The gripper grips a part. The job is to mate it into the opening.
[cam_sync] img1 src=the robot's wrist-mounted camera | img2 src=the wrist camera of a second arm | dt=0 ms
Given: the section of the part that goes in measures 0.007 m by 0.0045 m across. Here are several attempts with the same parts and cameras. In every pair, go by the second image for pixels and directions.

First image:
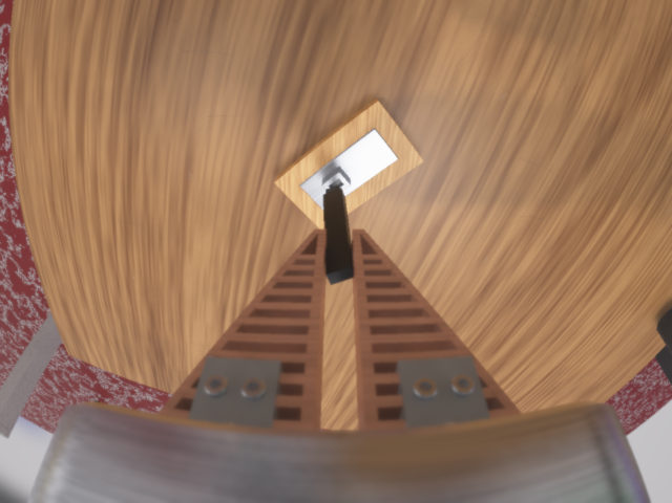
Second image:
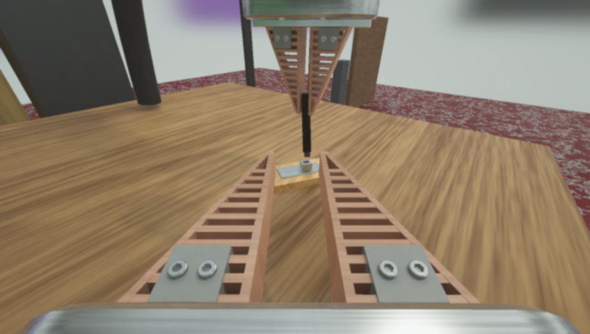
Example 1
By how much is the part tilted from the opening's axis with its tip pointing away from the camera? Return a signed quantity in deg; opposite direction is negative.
2
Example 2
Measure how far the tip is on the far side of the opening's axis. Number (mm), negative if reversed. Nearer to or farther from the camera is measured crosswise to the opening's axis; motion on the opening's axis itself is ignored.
-1
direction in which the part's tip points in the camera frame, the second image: [0.05, 0.84, 0.54]

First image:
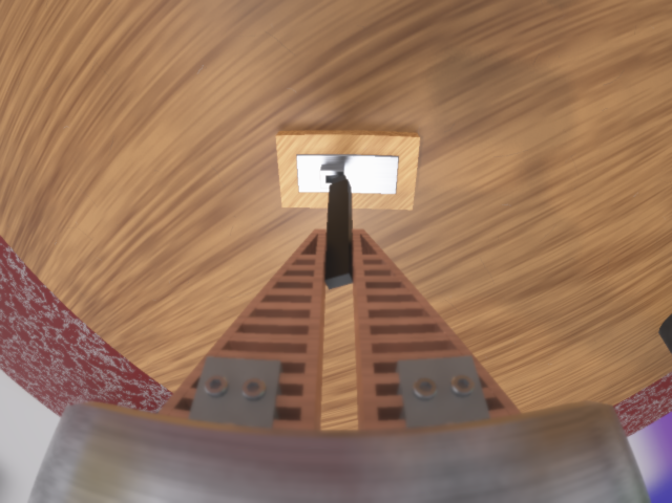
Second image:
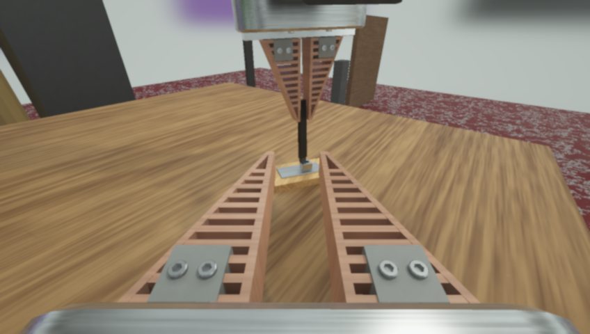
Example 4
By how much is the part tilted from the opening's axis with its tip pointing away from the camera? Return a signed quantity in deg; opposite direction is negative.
-2
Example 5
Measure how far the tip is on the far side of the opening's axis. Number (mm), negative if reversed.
-2
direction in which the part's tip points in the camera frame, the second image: [0.03, 0.87, 0.48]

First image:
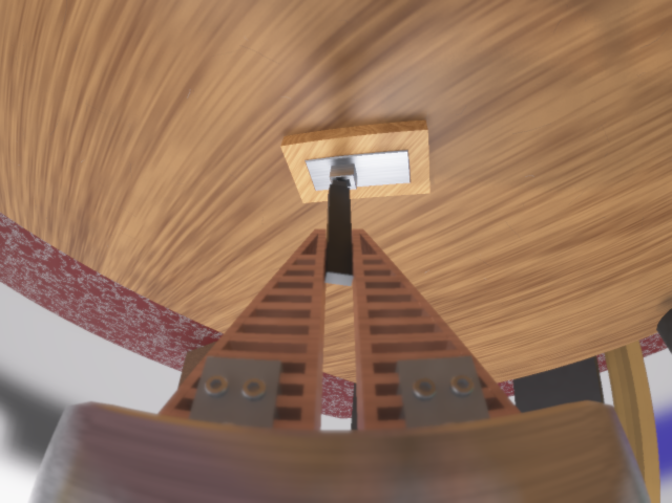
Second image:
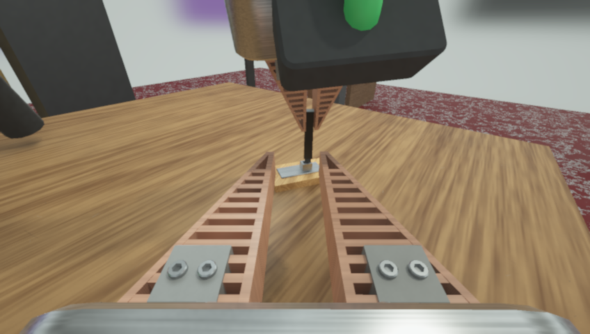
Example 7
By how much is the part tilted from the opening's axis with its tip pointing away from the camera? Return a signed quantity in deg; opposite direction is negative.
19
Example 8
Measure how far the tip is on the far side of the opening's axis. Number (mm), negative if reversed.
1
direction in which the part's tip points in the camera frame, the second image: [0.02, 0.65, 0.76]

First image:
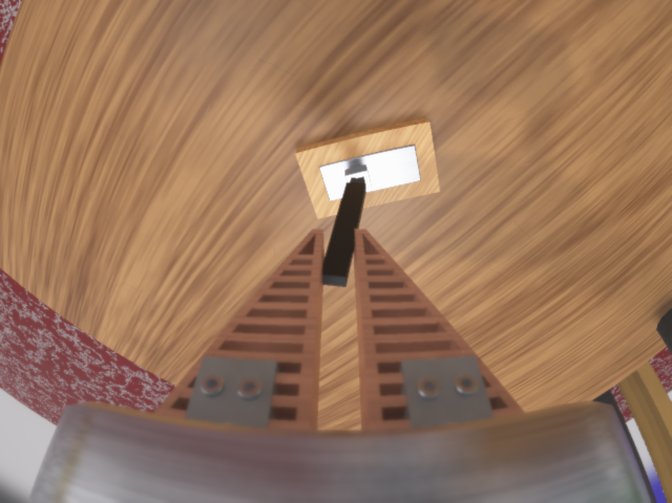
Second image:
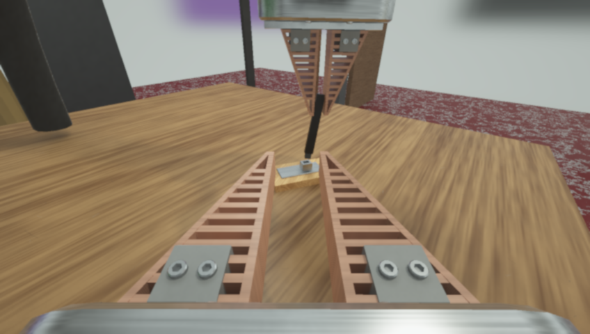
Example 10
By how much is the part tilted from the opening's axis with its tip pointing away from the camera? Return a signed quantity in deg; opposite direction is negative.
-4
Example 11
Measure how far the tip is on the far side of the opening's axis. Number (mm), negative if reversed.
-3
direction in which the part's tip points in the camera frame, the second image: [-0.16, 0.87, 0.46]
